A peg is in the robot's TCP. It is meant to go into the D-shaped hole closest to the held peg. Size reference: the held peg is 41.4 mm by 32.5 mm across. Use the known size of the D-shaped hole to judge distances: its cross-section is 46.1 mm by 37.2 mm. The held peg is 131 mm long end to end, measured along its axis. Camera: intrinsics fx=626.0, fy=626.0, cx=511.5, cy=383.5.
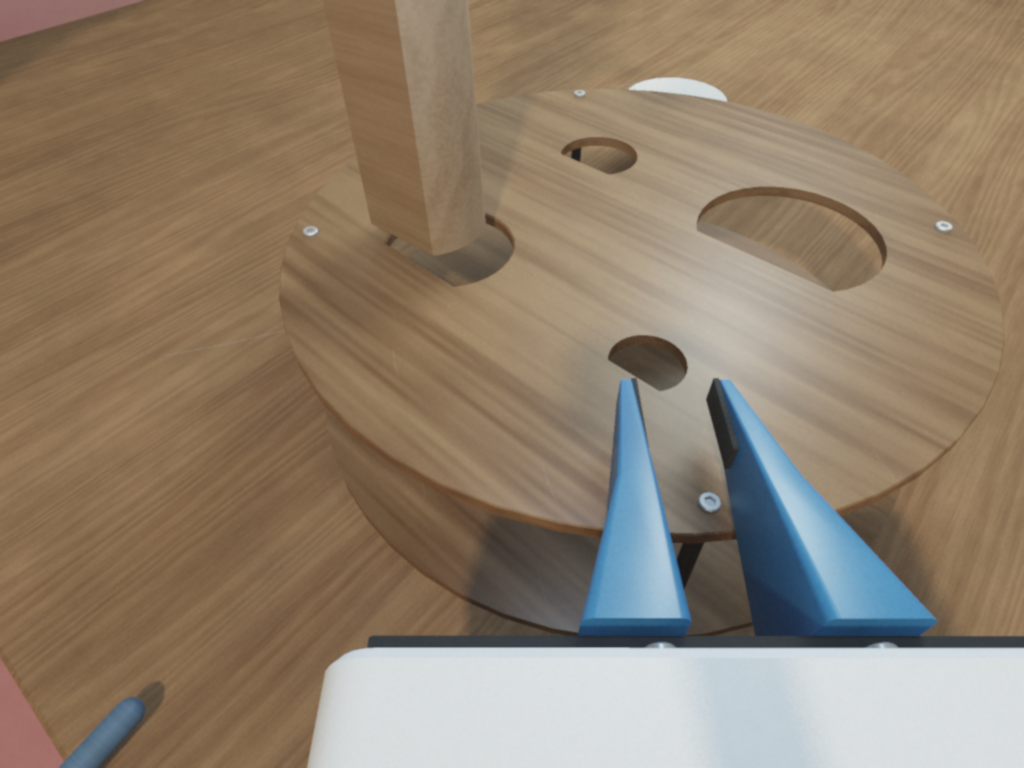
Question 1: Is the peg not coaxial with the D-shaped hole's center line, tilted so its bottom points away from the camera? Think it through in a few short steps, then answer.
If it were straight, the peg would be seen about 57° from end-on
It's seen about 62° from end-on
Its tail end leans 62 - 57 = 5° away from the camera, so its bottom points towards the camera
Answer: no
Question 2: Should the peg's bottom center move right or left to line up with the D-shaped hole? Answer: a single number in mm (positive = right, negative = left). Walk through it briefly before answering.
Bottom at (426, 225), D-shaped hole at (448, 245)
Gap along the axis ≈ 6.2 mm
Pushed straight in, it lands at (429, 240)
Its miss has a component of 18.9 px left
Scale that way ≈ 2.8 px/mm
Offset = 18.9 / 2.8 = 6.8 mm
Answer: 6.8
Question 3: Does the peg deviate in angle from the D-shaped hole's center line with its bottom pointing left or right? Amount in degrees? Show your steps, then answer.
Bottom at (426, 225)
50 mm back along its center line: (404, 74)
If it were straight, that would be at (406, 79)
The difference has a component of 1.7 px left
At about 3.4 px/mm, that's 1.7 / 3.4 = 0.5 mm
Its tail end leans asin(0.5 / 50) = 1° that way, so its bottom points right
Answer: right, 1°
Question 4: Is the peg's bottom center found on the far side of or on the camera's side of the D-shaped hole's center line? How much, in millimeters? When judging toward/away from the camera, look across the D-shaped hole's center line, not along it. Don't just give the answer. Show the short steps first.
Bottom at (426, 225), D-shaped hole at (448, 245)
Gap along the axis ≈ 6.2 mm
Pushed straight in, it lands at (429, 240)
Its miss has a component of 6.9 px away from the camera
Scale that way ≈ 1.64 px/mm
Offset = 6.9 / 1.64 = 4.2 mm
Answer: far side, 4.2 mm
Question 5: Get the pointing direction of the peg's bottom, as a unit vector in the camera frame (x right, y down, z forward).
[0.04, 0.73, 0.68]
